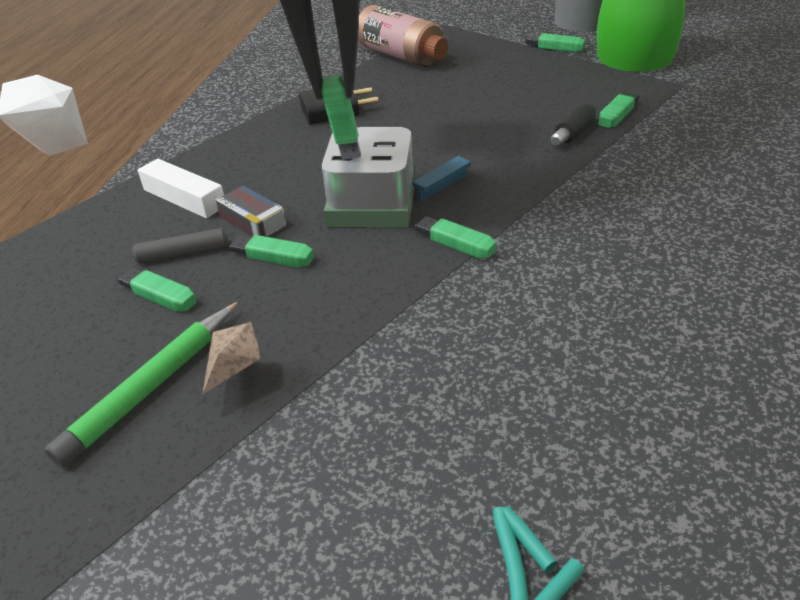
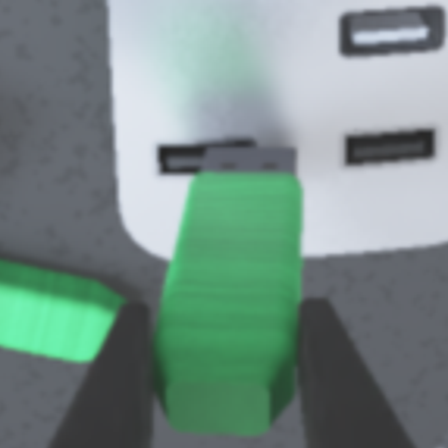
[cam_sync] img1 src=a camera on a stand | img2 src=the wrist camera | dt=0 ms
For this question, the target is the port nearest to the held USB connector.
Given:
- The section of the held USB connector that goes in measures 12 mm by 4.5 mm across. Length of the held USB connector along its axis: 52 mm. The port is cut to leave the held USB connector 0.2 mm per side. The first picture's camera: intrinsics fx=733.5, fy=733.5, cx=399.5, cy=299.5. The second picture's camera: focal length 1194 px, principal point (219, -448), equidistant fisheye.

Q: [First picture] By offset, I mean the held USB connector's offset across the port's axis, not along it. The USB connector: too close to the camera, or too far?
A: Too close
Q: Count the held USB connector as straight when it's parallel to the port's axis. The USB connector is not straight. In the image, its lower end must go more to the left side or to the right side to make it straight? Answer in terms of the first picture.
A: left
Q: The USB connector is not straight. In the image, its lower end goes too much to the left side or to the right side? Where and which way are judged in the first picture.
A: right
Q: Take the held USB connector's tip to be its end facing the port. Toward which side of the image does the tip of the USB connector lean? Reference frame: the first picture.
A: Right
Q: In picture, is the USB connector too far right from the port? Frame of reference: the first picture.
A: Yes
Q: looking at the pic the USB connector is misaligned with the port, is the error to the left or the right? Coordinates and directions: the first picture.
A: to the right
